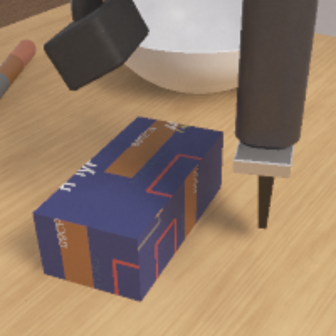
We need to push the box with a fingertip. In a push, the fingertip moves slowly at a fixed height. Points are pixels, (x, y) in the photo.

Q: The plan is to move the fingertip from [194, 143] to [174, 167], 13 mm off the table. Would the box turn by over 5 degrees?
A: No.
